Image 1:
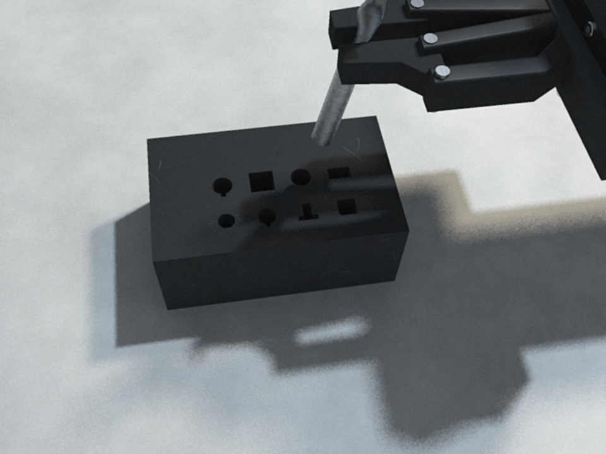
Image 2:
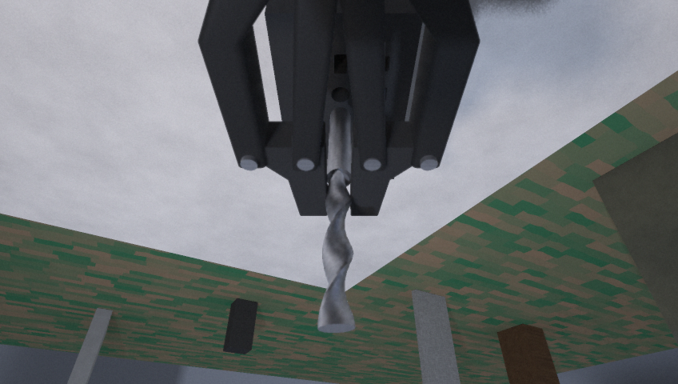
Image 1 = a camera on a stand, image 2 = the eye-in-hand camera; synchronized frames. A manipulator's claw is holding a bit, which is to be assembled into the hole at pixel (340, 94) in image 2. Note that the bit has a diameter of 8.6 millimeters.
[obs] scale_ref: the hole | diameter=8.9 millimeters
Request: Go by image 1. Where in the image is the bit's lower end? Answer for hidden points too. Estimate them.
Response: (321,139)
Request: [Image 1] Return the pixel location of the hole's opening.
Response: (300,177)
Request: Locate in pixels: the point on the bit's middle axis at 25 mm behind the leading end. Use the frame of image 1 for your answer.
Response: (338,94)
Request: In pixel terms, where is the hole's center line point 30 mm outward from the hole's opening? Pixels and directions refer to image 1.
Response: (302,130)
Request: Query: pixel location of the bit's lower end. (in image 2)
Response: (340,115)
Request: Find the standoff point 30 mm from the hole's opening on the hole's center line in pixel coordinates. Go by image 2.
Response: (340,139)
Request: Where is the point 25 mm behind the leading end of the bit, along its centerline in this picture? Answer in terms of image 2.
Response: (339,148)
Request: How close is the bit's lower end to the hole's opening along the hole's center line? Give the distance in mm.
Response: 23.5 mm
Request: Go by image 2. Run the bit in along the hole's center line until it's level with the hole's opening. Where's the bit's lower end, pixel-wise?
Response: (340,81)
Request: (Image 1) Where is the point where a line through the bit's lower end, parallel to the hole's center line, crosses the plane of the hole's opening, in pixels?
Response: (318,174)
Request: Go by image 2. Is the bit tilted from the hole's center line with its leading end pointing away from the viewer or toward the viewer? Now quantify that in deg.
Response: Away, 12°
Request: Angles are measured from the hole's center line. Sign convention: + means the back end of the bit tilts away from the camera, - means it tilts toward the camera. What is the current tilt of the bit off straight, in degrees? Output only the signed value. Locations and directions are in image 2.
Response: -12
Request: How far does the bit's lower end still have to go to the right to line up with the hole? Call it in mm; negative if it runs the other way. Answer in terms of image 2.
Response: 0.1
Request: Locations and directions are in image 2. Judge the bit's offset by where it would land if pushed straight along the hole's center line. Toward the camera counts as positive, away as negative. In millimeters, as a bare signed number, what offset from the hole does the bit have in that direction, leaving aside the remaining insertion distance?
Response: 7.7
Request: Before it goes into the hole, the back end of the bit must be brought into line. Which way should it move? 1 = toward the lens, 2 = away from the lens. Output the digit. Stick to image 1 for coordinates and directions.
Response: 1
